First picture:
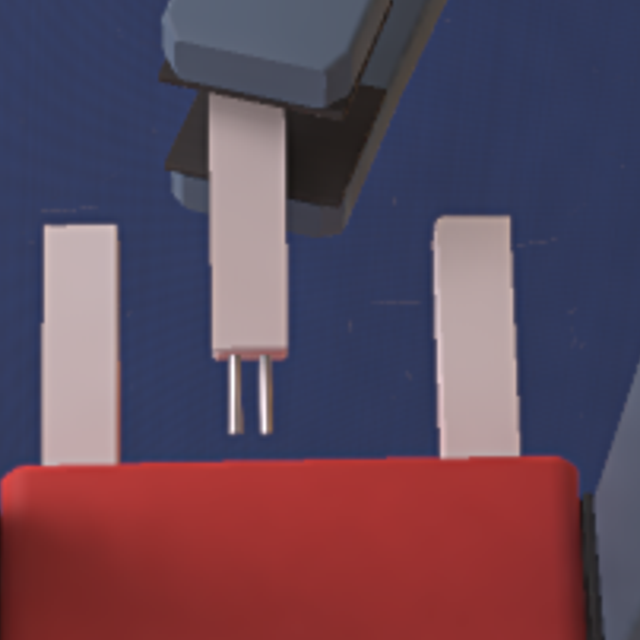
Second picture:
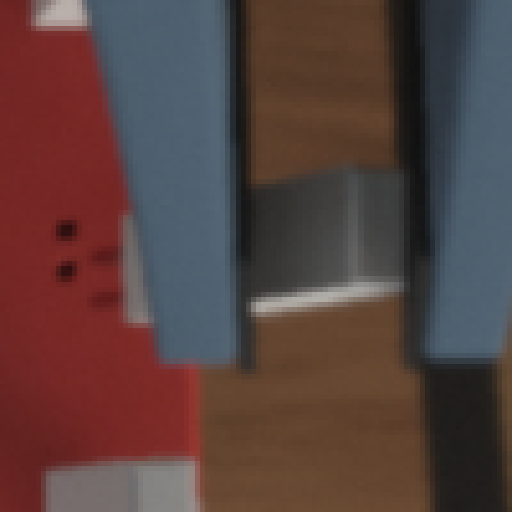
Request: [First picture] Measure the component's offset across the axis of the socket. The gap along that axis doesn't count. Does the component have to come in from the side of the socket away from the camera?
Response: No
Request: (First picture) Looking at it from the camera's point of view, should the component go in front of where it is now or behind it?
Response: behind
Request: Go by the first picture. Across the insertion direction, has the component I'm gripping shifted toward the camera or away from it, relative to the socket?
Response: It has shifted toward the camera.
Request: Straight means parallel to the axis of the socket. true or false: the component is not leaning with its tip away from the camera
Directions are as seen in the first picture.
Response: false
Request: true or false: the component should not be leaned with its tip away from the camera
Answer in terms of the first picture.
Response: true
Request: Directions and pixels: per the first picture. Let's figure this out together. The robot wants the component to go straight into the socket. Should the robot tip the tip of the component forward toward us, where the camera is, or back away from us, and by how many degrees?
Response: Forward toward us, 16 degrees.
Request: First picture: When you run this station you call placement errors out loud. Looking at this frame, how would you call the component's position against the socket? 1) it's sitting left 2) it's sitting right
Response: 1
